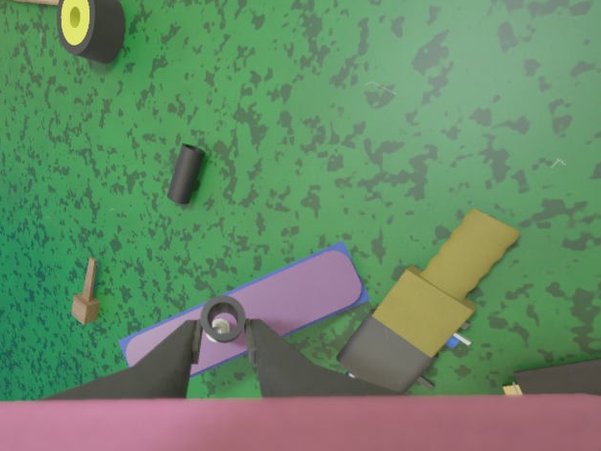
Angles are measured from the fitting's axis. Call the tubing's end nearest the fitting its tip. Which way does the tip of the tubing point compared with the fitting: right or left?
Left
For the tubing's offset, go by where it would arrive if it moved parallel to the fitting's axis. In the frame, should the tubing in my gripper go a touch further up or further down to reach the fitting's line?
down
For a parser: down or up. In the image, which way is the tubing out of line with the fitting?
up
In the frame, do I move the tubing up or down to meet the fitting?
down
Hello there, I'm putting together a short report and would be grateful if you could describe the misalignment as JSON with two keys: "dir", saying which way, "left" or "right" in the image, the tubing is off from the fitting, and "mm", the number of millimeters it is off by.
{"dir": "right", "mm": 3.7}
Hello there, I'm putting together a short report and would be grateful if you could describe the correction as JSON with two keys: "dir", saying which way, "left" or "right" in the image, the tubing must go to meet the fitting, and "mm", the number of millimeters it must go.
{"dir": "left", "mm": 3.7}
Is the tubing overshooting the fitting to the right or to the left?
right
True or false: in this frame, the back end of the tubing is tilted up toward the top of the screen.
True
